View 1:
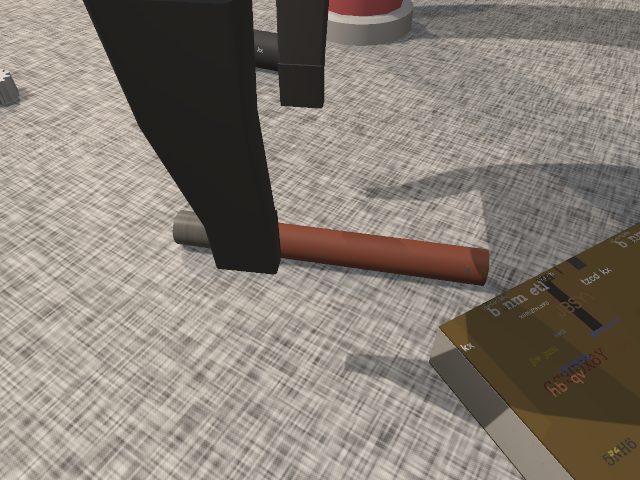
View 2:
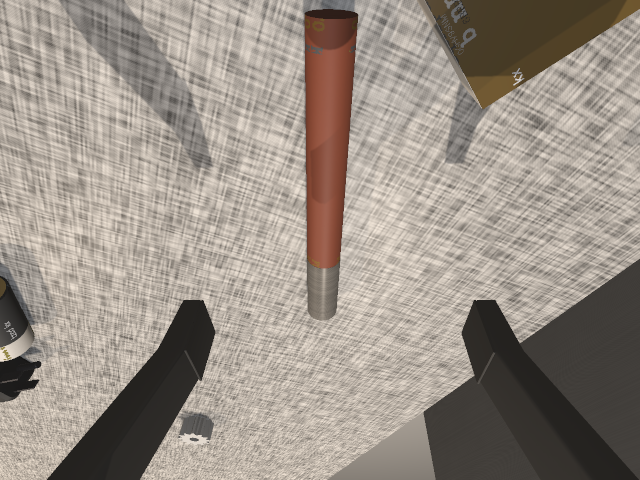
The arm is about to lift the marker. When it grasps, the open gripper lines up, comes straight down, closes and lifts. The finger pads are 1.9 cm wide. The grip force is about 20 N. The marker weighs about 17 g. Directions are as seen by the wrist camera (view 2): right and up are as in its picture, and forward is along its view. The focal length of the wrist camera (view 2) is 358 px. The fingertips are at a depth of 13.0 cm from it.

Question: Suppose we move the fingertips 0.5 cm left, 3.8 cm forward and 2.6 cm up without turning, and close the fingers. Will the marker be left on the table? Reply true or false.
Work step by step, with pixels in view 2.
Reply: Open fingertips: [223, 245] and [421, 243]
Their height above the table: 0.8 cm
Way in: clear.
The fingers overlap it by 0.9 cm from their tips.
Width at the pads: 1.6 cm
Once gripped, the pads press on it head-on.
Weight: about 17 g
Center of mass: [325, 206], 2.4 cm horizontally from the middle of where it's gripped
The pads can hold that.
Answer: false
